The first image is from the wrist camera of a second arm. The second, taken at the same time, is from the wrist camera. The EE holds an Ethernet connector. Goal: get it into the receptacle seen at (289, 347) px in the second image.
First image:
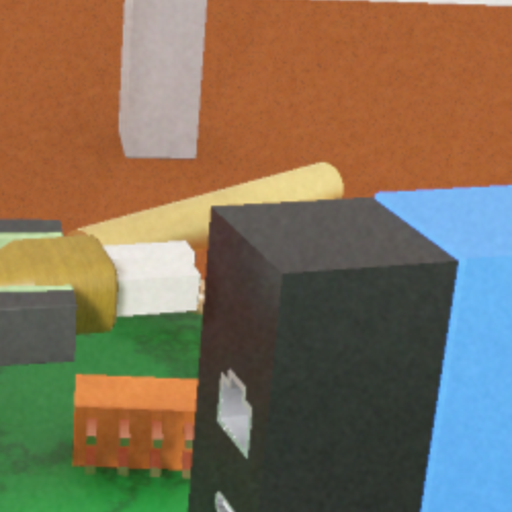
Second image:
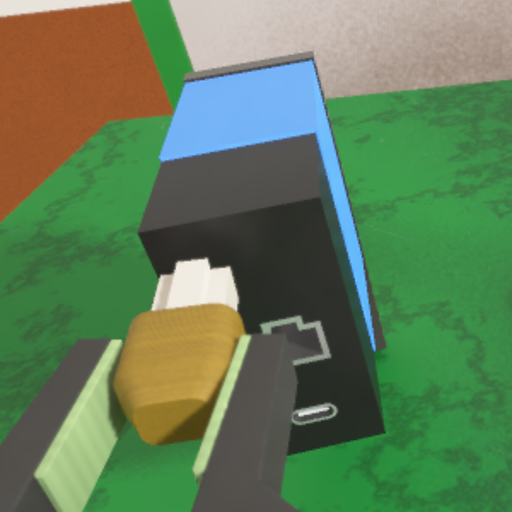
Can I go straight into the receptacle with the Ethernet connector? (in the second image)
No. Twist the Ethernet connector 5° anticlockwise, as seen from its back end. Move the Ethernet connector 16.9 mm to the right and 16.9 mm away from the viewer. Then push it straight in.
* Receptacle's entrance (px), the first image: (234, 414)
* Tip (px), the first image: (188, 276)
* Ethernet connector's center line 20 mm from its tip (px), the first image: (74, 284)
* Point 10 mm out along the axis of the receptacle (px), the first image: (179, 420)
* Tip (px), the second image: (200, 286)
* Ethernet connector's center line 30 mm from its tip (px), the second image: (180, 398)
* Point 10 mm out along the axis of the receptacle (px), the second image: (289, 378)
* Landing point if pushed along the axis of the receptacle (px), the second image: (203, 267)
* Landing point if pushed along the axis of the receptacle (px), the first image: (223, 274)
